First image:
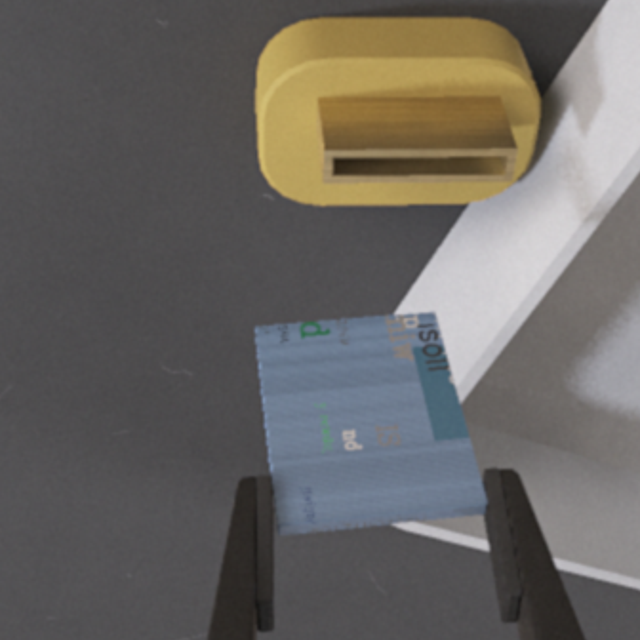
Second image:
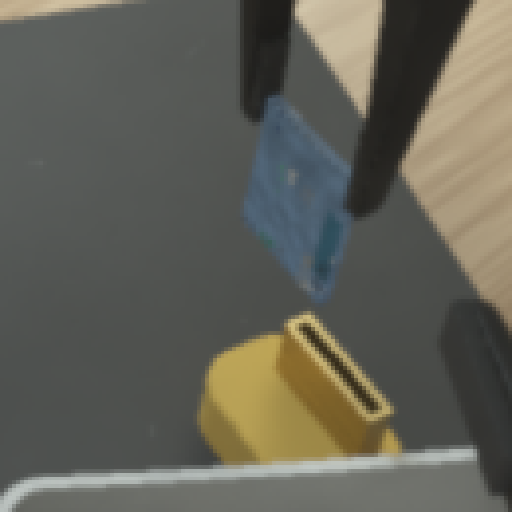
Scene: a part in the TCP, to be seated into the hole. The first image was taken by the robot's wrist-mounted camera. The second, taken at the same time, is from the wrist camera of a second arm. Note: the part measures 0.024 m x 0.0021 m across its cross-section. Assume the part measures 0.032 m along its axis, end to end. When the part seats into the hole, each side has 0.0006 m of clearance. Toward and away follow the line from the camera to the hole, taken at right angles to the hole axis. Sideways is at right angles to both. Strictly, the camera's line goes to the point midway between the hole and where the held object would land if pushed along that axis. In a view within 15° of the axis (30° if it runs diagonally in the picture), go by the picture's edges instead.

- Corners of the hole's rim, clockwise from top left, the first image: (332, 157), (508, 156), (505, 174), (331, 176)
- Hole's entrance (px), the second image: (338, 366)
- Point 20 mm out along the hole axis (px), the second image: (359, 296)
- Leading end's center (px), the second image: (283, 260)

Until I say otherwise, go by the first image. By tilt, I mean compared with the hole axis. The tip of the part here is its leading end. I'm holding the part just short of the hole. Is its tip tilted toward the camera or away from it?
Toward the camera.

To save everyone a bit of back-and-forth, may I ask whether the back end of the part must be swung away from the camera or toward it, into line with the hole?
Toward
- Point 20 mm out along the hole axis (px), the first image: (439, 255)
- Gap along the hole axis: 22.8 mm
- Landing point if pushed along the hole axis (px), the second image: (264, 341)
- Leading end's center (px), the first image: (345, 323)

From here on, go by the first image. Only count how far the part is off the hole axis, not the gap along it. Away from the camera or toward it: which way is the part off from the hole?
away

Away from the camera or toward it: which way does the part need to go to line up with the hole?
toward
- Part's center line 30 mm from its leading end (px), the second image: (313, 147)

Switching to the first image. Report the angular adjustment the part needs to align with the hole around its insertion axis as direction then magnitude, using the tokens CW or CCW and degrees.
CW 2
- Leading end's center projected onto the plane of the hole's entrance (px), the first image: (332, 217)

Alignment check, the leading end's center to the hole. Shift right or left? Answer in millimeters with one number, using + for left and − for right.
-13.7

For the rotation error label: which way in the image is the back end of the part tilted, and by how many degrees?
Right, 3°

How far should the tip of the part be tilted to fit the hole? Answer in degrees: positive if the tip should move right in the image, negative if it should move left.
+3°
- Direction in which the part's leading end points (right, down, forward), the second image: [0.00, 0.74, 0.67]
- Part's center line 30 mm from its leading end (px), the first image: (380, 506)
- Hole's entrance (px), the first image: (419, 166)

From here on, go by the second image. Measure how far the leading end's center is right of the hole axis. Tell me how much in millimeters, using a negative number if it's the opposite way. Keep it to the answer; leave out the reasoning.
-15.2

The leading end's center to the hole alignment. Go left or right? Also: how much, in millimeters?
Right, 15.2 mm

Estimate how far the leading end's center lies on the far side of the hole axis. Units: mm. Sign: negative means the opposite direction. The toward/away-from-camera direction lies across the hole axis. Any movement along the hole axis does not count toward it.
1.5

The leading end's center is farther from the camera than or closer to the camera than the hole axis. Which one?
Farther
